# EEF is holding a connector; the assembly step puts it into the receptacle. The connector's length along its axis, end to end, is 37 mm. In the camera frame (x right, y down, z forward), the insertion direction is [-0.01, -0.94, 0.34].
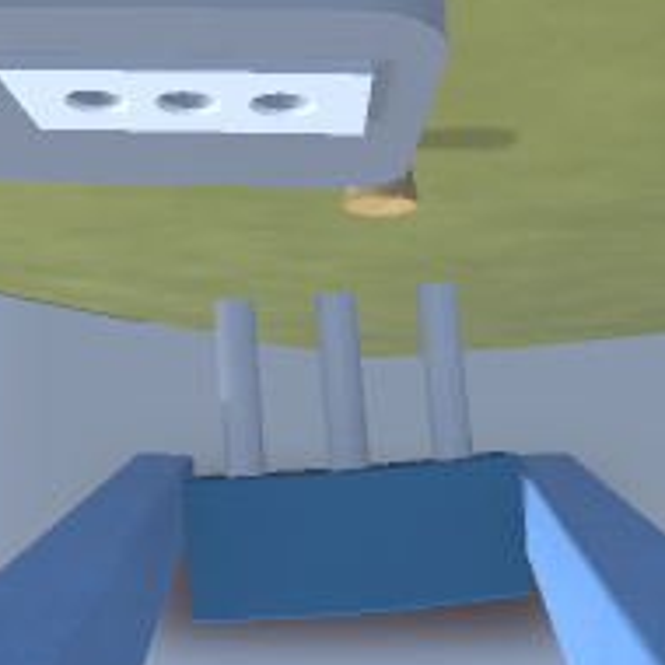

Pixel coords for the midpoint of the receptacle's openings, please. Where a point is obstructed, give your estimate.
[188, 104]

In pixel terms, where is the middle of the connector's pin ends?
[334, 294]

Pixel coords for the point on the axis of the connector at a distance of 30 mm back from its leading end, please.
[357, 547]

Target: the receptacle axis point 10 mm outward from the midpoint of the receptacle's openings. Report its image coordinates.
[183, 180]

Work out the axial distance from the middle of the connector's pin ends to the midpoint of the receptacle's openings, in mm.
23.8 mm

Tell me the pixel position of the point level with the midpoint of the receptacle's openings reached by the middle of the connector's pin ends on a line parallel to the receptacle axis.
[335, 105]

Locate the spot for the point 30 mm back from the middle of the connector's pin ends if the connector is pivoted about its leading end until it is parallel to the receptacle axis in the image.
[335, 548]

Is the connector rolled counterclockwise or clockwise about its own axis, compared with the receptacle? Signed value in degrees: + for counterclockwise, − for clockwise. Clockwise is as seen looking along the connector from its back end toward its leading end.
2

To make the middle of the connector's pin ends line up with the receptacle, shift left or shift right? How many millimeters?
left, 18.6 mm

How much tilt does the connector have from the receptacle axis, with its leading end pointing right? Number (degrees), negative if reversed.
-5

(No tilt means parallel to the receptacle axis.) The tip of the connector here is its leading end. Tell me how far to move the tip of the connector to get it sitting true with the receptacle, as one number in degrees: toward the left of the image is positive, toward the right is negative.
-5°
